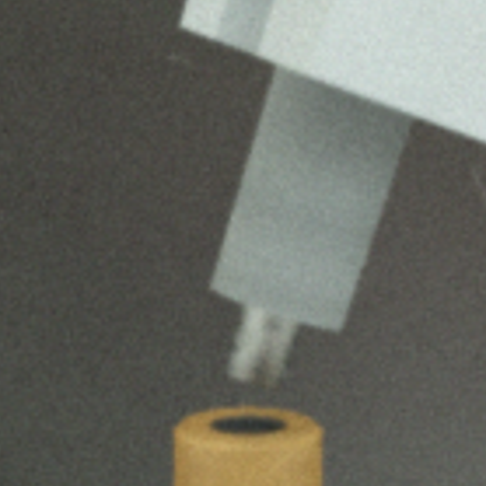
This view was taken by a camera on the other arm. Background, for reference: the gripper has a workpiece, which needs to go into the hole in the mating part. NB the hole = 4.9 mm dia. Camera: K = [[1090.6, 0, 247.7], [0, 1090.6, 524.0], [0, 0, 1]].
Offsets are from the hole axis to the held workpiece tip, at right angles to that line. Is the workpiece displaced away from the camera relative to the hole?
Yes

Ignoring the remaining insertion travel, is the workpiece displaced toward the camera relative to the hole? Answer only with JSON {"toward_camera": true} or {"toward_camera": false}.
{"toward_camera": false}

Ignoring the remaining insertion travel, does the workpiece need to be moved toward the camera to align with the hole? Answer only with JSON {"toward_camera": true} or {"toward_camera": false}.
{"toward_camera": true}

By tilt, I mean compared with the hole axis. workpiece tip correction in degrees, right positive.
17

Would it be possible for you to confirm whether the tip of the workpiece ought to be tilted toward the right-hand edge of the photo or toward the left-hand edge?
It ought to be tilted toward the right-hand edge.
